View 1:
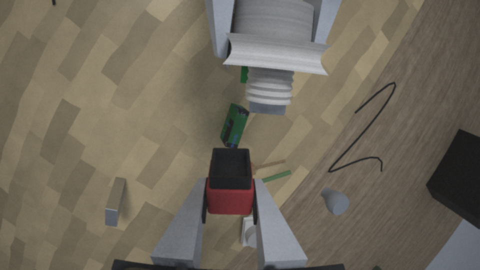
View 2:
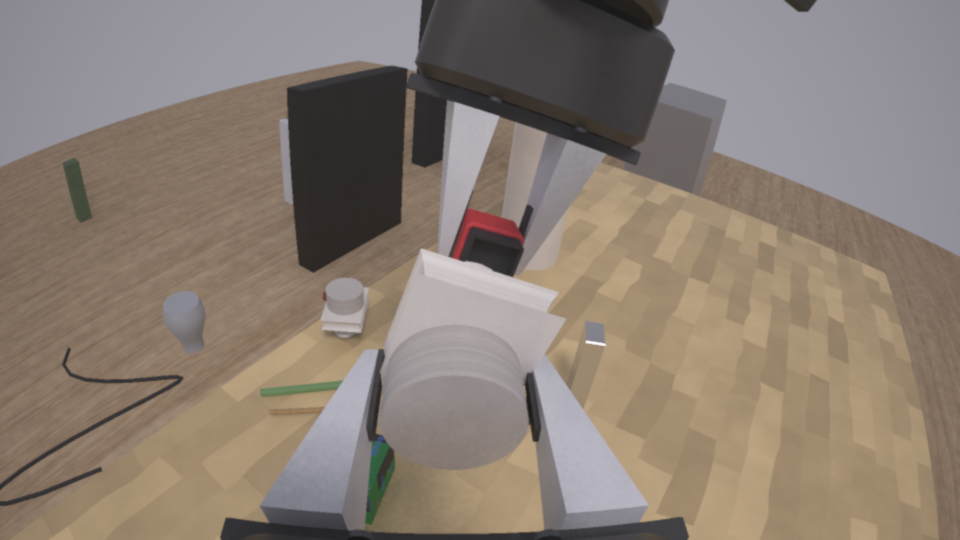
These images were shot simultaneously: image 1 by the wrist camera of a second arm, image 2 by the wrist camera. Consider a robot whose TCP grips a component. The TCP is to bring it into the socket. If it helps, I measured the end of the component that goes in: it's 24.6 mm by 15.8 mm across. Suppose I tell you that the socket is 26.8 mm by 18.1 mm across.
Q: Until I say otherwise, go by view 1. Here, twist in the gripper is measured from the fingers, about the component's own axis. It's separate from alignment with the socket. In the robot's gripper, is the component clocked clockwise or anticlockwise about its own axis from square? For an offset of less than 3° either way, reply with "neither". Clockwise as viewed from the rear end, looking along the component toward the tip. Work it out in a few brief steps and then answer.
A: Across its tip, its midline runs from (249, 107) to (280, 109)
Square in the fingers, that would run from (250, 108) to (278, 108)
So it's rolled about 20° clockwise
Final answer: Clockwise

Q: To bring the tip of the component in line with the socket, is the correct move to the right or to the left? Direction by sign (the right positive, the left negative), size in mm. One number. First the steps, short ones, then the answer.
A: Tip at (264, 108), socket at (230, 161)
Gap along the axis ≈ 30.3 mm
Pushed straight in, it lands at (260, 162)
Its miss has a component of 29.4 px to the right
Scale that way ≈ 1.89 px/mm
Offset = 29.4 / 1.89 = 15.6 mm
Final answer: -15.6

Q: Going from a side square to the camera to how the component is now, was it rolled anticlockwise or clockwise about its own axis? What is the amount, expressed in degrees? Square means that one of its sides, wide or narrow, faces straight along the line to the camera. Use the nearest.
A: Anticlockwise, 6°

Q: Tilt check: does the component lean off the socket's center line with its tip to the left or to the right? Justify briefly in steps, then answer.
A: Tip at (264, 108)
30 mm back along its center line: (270, 45)
If it were straight, that would be at (269, 45)
The difference has a component of 2.6 px to the right
At about 2.2 px/mm, that's 2.6 / 2.2 = 1.2 mm
Its rear end leans asin(1.2 / 30) = 2° that way, so its tip points to the left
Final answer: Left

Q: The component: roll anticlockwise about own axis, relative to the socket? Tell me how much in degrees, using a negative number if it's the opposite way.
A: -2

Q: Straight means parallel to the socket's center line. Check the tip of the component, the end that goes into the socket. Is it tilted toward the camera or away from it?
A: Toward the camera

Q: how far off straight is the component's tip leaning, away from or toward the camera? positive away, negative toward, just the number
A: -8°
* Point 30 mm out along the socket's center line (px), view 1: (232, 107)
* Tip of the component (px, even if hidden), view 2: (454, 306)
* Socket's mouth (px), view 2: (486, 274)
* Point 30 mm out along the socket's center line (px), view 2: (498, 317)
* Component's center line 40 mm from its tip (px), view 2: (454, 399)
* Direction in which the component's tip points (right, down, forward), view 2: [-0.04, -0.55, 0.84]
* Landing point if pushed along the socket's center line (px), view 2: (447, 264)
